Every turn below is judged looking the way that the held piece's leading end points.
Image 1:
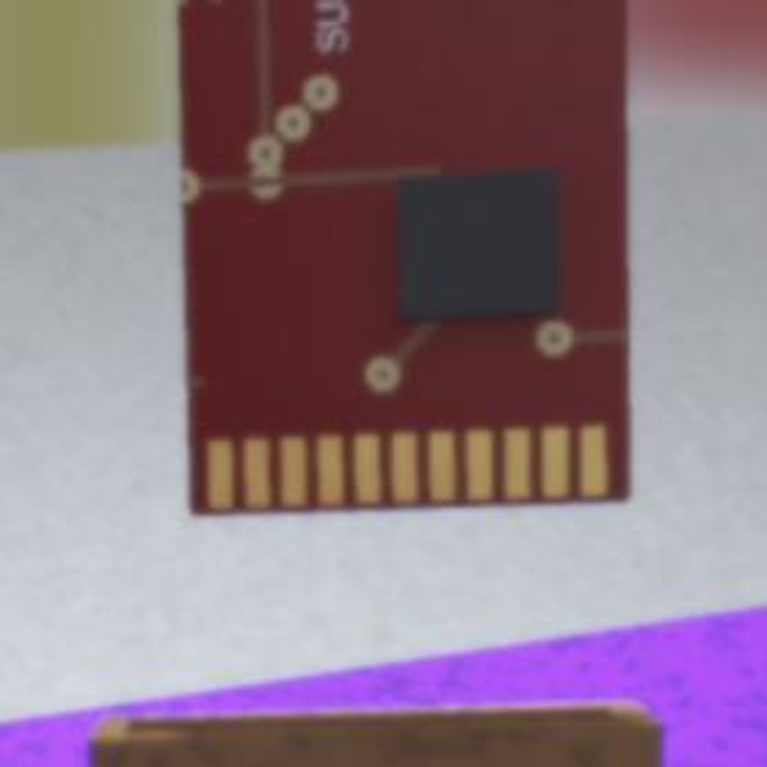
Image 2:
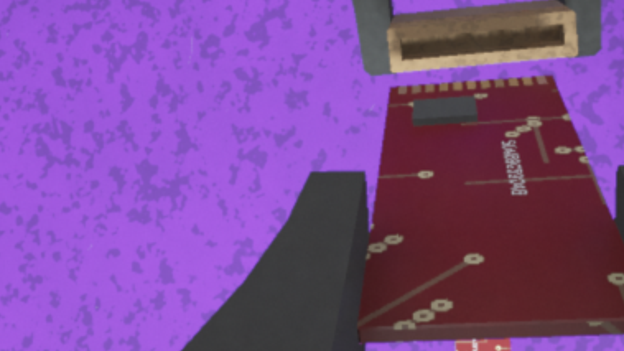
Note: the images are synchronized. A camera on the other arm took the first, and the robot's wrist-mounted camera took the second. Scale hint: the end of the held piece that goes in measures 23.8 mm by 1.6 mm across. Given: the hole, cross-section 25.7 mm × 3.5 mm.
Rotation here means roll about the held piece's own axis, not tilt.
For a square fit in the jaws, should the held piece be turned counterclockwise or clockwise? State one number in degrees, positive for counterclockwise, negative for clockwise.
-2
